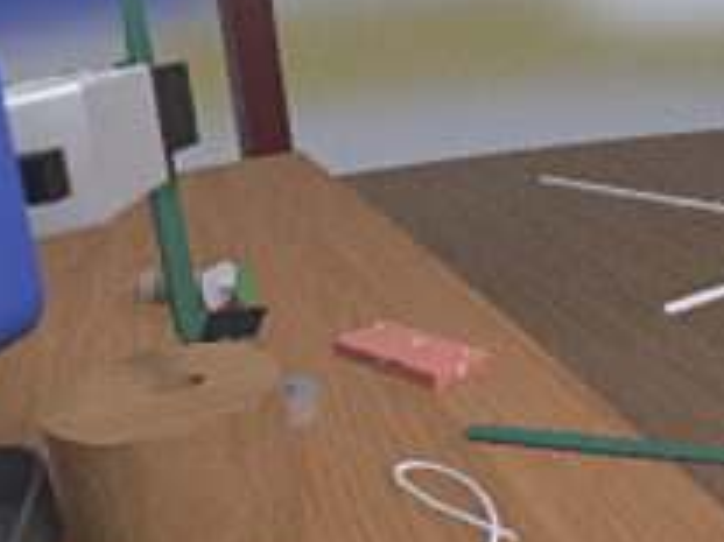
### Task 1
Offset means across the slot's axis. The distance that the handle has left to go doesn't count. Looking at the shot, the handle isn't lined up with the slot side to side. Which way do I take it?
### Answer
Left
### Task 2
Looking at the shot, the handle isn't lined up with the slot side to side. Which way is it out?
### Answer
Right
